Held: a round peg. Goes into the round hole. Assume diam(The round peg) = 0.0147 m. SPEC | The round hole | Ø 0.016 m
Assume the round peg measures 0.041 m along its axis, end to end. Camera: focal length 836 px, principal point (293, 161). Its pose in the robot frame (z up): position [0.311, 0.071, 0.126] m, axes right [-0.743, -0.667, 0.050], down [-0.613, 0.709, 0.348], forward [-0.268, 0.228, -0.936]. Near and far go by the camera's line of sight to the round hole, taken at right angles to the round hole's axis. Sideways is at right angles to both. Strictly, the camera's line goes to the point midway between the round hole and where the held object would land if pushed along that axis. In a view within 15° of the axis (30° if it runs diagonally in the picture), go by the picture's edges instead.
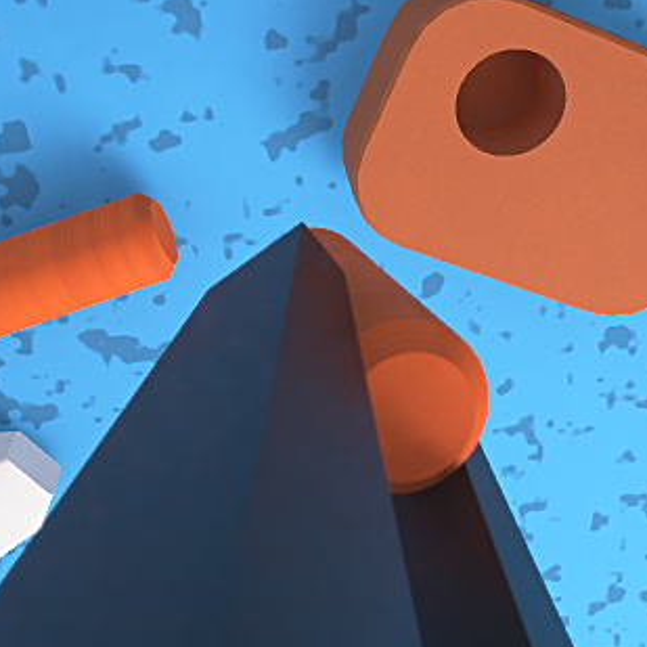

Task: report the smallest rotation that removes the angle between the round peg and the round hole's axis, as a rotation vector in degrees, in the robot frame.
[-15, -3, 0]

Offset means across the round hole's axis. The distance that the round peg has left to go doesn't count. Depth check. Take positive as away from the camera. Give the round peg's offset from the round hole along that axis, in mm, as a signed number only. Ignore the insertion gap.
+1

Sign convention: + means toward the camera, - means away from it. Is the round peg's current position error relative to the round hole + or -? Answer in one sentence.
The error is -.

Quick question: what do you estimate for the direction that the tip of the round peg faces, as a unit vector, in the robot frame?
[-0.06, 0.26, -0.96]

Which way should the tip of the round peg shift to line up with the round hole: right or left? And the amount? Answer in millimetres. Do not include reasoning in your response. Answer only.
35 mm right

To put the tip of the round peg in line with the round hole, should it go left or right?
right

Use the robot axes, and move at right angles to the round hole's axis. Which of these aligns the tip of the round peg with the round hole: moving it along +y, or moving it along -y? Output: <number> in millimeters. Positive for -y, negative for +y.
33

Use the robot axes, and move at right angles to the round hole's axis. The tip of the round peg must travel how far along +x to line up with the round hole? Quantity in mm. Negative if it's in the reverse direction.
-11

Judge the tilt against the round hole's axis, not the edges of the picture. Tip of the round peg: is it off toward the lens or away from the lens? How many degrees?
Away from the lens, 8°

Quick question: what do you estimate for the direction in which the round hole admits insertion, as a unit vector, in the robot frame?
[0.00, 0.00, -1.00]

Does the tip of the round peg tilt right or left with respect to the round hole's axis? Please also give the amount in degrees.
13° left

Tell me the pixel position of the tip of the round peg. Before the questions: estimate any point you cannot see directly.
(308, 281)

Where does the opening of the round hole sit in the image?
(510, 103)

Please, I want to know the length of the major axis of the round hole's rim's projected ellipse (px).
115

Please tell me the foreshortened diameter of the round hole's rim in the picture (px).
102

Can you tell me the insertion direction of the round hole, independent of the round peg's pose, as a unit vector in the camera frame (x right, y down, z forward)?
[-0.05, -0.35, 0.94]

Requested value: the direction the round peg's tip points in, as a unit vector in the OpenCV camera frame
[-0.18, -0.12, 0.98]

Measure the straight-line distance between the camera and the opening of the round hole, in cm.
12.4 cm

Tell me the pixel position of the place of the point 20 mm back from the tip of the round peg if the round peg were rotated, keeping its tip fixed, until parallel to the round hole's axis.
(320, 374)

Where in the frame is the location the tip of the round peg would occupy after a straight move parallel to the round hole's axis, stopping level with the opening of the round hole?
(299, 216)

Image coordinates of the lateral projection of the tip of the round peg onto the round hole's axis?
(558, 150)

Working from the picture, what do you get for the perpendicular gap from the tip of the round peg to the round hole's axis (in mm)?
35
